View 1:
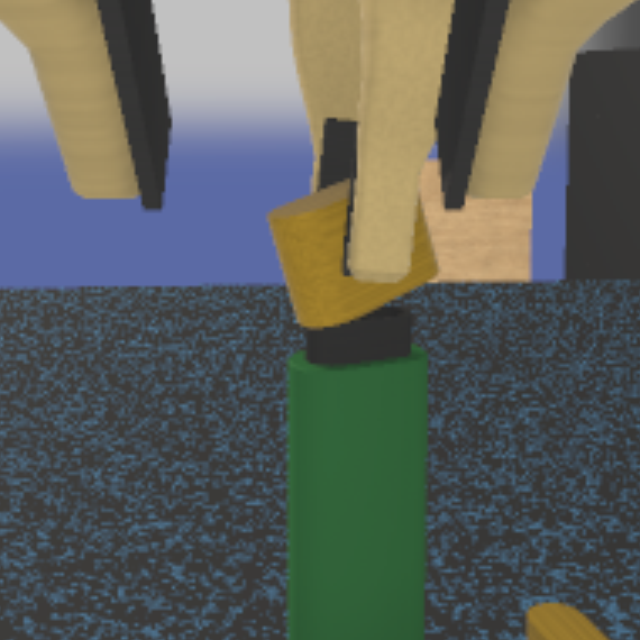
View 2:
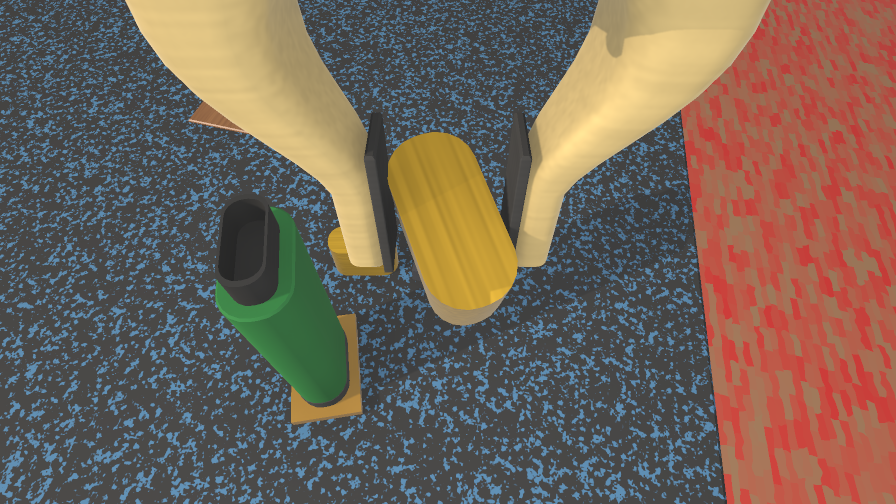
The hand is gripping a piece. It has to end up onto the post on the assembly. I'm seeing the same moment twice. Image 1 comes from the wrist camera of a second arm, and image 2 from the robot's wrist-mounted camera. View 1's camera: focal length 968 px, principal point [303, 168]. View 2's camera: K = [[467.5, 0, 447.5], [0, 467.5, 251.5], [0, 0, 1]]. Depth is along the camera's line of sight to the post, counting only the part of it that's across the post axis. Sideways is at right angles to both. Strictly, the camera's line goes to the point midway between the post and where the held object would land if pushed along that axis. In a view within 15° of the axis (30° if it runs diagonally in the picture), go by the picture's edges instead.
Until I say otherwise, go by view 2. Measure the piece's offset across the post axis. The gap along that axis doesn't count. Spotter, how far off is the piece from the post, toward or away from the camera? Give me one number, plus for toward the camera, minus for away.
+30 mm

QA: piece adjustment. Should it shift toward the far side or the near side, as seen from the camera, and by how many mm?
Far side, 30 mm

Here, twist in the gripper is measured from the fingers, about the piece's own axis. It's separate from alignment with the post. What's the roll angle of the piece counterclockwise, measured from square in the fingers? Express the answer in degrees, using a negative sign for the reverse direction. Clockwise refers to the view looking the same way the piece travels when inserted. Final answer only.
+21
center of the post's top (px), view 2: [242, 237]
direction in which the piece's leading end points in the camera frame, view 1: [0.27, 0.95, 0.14]

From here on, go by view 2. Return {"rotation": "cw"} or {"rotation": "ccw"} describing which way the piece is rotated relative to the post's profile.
{"rotation": "ccw"}

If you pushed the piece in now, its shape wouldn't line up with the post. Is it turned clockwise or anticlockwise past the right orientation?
It's turned anticlockwise past it.
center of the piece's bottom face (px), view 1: [370, 296]
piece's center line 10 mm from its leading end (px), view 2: [450, 235]
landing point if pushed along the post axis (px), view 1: [369, 382]
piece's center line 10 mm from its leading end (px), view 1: [355, 242]
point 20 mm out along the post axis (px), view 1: [359, 227]
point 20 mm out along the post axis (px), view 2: [206, 181]
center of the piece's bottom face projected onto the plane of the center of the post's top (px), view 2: [448, 288]

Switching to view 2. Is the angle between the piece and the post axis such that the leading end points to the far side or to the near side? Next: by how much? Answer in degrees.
14° to the far side
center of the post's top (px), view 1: [358, 314]
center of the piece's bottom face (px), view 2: [449, 251]
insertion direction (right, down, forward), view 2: [-0.02, 0.52, 0.85]

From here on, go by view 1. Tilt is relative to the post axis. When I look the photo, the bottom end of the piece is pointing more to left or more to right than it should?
right

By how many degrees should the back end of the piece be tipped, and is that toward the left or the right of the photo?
15°, toward the right.

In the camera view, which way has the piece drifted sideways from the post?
To the right

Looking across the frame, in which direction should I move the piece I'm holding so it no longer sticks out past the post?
To the left.
